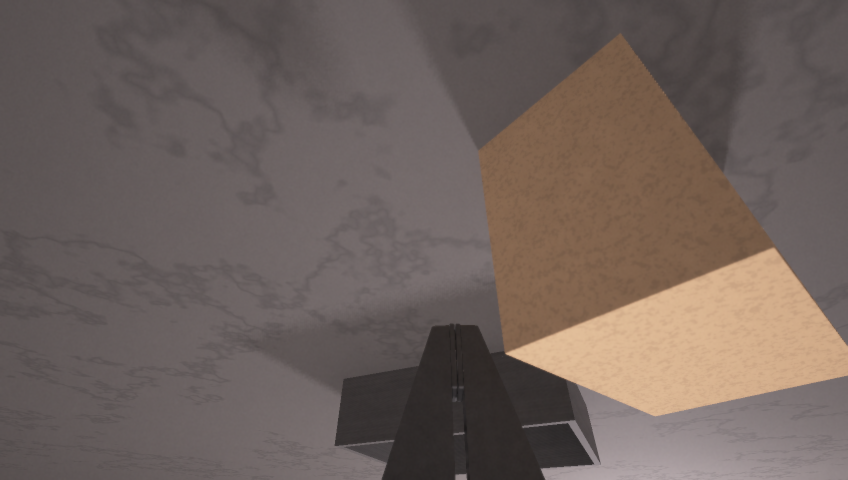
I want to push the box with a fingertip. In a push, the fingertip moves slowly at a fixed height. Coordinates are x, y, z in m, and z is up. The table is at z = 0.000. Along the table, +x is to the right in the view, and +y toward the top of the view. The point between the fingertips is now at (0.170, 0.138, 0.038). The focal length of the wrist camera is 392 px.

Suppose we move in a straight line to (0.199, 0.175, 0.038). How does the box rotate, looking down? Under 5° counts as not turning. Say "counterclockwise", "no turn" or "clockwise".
clockwise

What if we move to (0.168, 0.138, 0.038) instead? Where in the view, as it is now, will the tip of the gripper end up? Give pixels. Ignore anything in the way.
(448, 332)

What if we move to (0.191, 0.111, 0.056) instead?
(512, 414)

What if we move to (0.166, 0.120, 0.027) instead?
(440, 327)

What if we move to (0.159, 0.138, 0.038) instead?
(420, 332)
